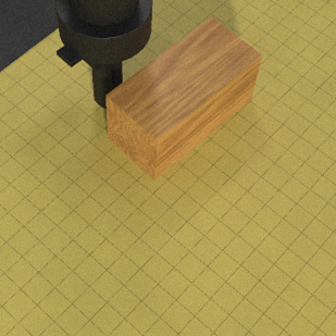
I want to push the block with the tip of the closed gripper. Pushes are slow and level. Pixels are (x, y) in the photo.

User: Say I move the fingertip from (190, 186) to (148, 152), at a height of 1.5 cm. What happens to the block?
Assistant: It slides, and turns clockwise by about 20° (seen from above).
